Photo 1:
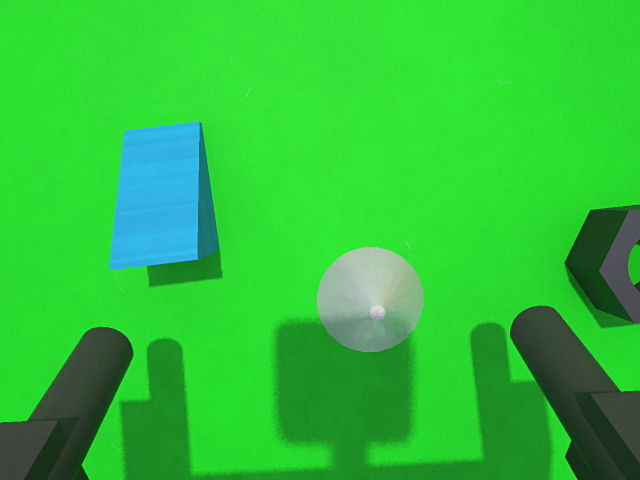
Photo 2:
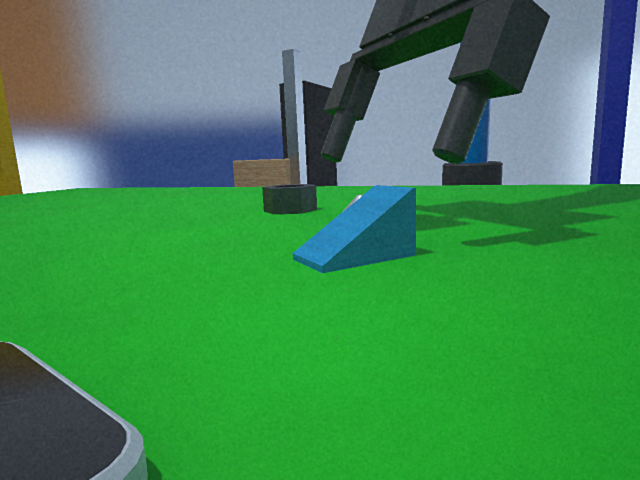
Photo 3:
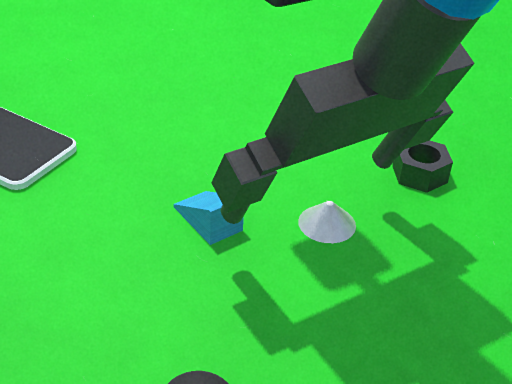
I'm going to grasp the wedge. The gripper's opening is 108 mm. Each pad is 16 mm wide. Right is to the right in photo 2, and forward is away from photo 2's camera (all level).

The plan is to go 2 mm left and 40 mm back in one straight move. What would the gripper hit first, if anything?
Nothing
